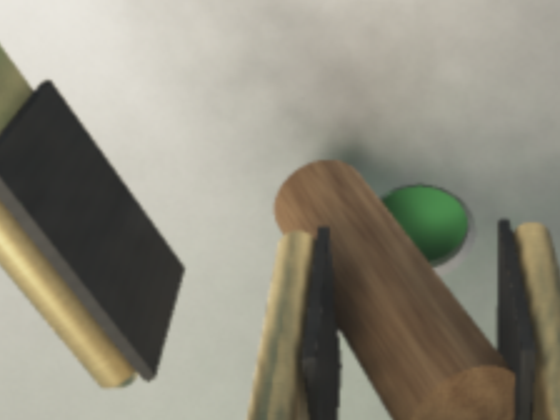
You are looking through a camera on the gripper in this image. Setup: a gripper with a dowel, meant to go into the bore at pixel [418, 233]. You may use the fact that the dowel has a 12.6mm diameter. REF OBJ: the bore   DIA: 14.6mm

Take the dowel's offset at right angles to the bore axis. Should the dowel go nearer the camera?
No

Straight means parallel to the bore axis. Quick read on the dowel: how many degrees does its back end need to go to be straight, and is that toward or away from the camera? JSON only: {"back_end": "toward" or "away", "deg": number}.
{"back_end": "away", "deg": 3}

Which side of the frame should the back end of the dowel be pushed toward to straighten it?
Left

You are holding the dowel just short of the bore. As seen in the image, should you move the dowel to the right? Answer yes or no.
Yes

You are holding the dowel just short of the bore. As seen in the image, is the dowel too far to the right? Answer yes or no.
No

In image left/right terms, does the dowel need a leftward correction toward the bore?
No
